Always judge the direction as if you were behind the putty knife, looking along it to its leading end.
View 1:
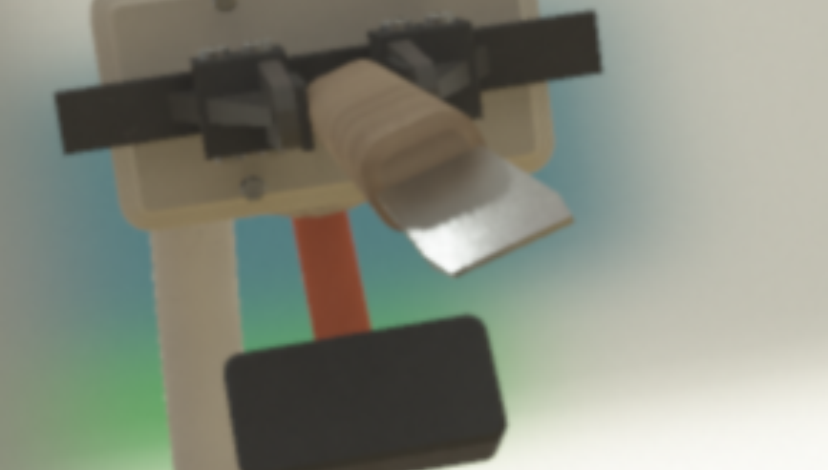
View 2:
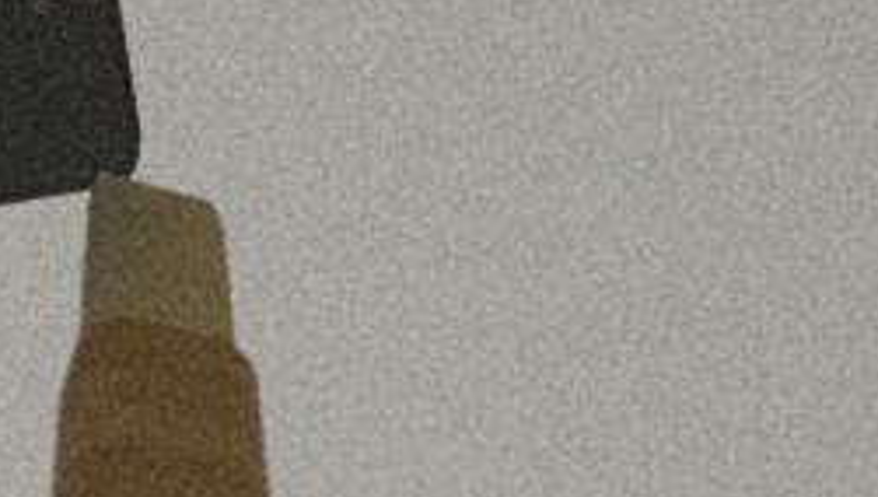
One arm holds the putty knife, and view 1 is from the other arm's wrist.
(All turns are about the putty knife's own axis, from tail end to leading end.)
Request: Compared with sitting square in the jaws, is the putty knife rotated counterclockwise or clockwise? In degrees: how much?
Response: Clockwise, 17°

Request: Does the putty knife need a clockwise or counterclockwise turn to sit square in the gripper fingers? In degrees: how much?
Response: Counterclockwise, 17°
